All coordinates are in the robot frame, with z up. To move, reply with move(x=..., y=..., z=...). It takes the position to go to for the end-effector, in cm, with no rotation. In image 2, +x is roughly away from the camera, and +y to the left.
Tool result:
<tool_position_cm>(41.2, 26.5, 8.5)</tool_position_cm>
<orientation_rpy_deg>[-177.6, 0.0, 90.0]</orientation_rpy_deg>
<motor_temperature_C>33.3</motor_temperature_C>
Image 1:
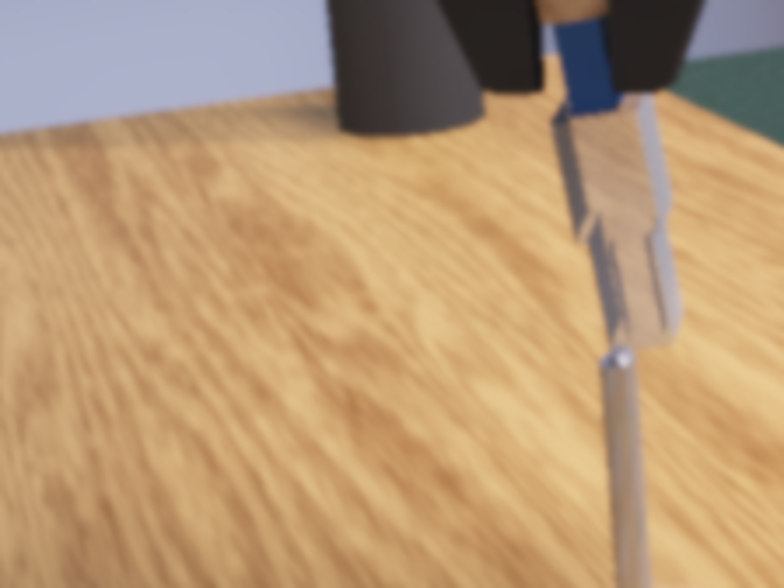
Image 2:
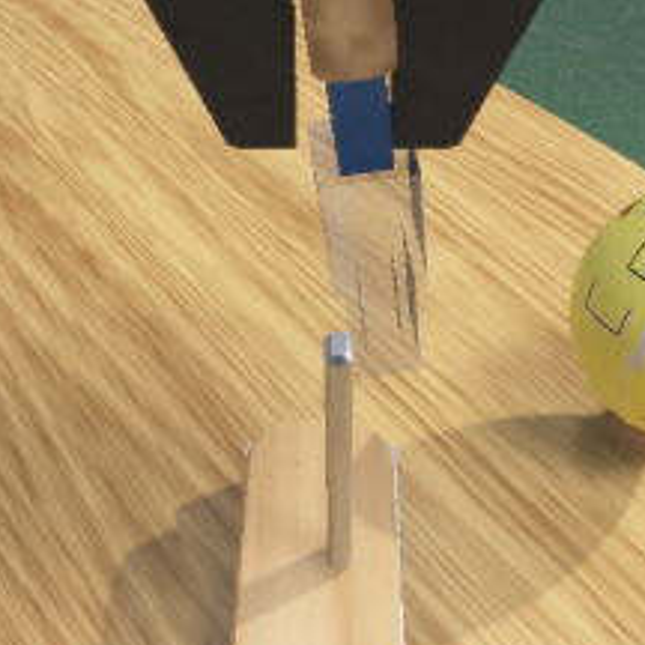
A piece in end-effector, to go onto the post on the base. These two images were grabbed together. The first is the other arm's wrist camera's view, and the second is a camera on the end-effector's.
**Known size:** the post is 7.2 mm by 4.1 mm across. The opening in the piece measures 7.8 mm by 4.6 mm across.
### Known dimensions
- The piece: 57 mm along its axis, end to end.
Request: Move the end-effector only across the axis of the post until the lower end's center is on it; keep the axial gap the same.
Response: move(x=41.7, y=27.1, z=8.5)
